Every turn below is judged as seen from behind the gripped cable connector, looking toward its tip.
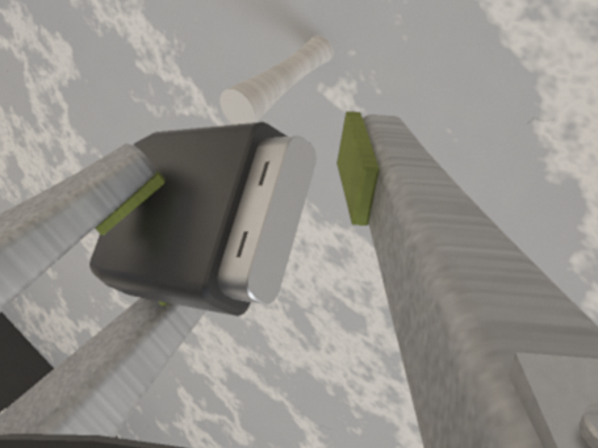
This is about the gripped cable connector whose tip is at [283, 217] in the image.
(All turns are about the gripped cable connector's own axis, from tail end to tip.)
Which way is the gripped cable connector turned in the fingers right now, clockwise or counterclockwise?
clockwise
